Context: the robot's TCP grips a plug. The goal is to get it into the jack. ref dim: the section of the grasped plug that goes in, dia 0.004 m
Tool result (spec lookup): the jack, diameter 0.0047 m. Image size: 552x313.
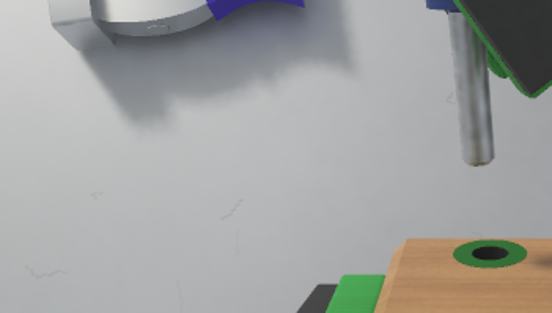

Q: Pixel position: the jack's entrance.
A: [490, 253]
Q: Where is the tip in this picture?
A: [478, 162]
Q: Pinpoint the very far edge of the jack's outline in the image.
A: [489, 246]
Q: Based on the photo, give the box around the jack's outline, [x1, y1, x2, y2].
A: [471, 246, 508, 260]
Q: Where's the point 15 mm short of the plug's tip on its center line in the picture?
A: [467, 32]
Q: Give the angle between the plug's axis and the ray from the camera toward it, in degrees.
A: 74.3°
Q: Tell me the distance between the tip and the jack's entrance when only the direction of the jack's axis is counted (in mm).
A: 12.8 mm
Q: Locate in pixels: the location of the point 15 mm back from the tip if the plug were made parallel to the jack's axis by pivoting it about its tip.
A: [476, 32]
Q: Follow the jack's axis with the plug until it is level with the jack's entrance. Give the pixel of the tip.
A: [480, 263]
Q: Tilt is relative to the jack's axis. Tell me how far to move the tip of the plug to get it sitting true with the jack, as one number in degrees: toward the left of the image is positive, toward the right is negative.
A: 3.7°
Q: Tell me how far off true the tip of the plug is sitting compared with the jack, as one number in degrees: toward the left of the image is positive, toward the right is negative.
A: -3.7°
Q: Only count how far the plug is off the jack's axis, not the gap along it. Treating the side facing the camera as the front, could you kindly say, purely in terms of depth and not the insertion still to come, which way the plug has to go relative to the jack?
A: Toward the back
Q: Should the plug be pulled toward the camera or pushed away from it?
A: pushed
